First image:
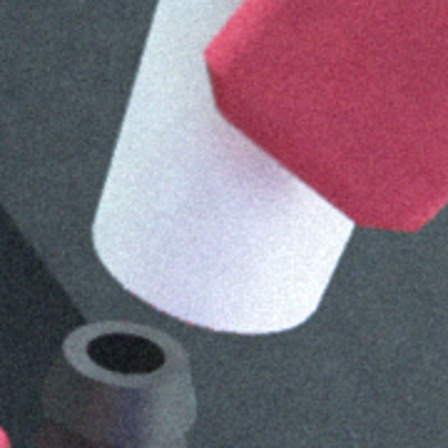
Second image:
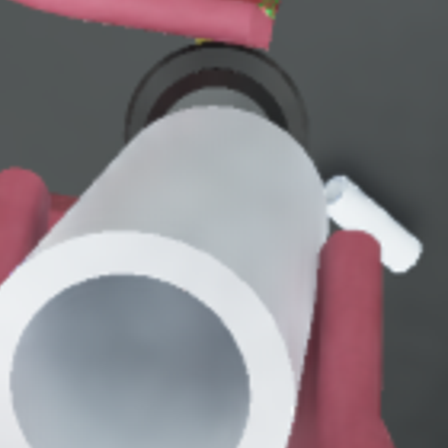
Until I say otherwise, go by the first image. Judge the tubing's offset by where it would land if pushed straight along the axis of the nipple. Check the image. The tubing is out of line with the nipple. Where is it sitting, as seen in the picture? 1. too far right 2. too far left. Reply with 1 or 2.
1

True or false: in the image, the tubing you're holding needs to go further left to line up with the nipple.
True

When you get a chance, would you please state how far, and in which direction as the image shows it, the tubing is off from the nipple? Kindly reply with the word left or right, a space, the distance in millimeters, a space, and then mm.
right 4.8 mm

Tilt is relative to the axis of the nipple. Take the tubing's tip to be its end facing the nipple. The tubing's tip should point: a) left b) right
b

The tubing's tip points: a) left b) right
a

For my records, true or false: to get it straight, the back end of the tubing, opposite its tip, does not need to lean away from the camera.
False

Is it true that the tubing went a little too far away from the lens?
Yes

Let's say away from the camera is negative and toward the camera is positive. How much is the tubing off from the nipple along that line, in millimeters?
-0.9 mm
